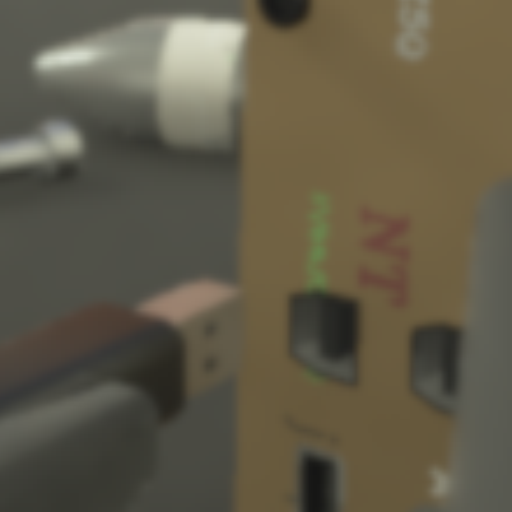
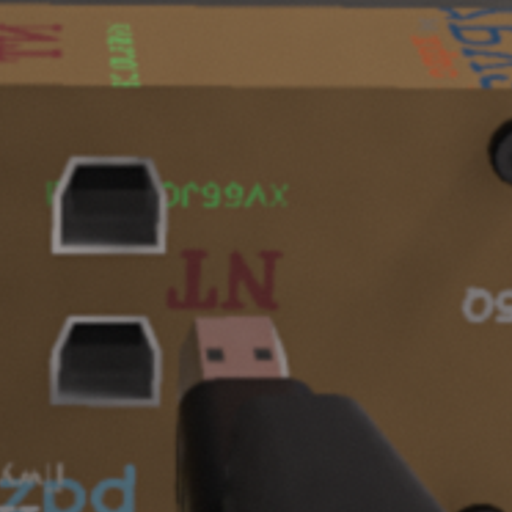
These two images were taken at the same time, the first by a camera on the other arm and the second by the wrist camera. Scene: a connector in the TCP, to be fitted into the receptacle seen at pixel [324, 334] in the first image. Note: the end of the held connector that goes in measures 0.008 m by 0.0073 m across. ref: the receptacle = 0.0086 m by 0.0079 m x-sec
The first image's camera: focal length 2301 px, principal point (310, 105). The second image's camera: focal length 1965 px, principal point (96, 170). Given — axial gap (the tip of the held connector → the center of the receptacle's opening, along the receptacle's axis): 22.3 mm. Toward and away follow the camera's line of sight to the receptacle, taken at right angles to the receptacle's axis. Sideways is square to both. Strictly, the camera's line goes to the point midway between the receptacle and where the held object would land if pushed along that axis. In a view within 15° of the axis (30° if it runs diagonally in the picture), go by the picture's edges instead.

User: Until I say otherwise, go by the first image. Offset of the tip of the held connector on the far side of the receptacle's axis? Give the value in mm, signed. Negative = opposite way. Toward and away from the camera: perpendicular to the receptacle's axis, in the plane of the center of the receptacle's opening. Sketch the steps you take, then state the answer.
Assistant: The first image: tip at (213, 321), receptacle at (324, 334)
The second image: tip at (230, 356), receptacle at (110, 205)
Let g be the gap along the axis, d the offset away from the first image's camera, and s the offset downward in the first image
s ≈ -5.8 mm
In the first image it looks 9.0 mm out along the axis: 0.64 g + 0.77 d + 0.01 s = 9.0
In the second image it looks 12.2 mm out along the axis: 0.42 g - 0.8 d + 0.43 s = 12.2
Solving: g = 22.2 mm, d = -6.7 mm
Answer: -6.7
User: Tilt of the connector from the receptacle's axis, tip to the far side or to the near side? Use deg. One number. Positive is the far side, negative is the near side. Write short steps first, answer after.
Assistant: If it were straight, the connector would be seen about 42° from end-on
It's seen about 40° from end-on
Its back end leans 42 - 40 = 2° to the near side, so its tip points to the far side
Answer: 2
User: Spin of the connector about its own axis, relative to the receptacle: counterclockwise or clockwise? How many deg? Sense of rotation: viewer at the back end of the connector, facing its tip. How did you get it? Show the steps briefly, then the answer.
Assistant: Across its tip, its midline runs from (213, 360) to (213, 282)
Matched to the receptacle, that would run from (212, 360) to (214, 282)
So it's rolled about 1° counterclockwise
Answer: 1° counterclockwise
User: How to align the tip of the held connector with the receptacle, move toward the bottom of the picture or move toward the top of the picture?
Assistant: Down
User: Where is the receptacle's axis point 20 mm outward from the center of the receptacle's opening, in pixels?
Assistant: (206, 391)
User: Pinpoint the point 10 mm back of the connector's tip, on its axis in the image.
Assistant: (150, 352)
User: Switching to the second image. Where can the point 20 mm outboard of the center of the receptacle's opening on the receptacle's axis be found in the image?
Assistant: (118, 314)
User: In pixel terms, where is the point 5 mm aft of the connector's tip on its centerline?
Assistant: (236, 391)
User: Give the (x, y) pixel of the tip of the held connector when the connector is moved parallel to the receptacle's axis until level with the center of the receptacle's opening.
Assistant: (208, 231)
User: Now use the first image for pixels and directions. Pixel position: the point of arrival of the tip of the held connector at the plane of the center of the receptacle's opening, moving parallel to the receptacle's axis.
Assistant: (345, 261)
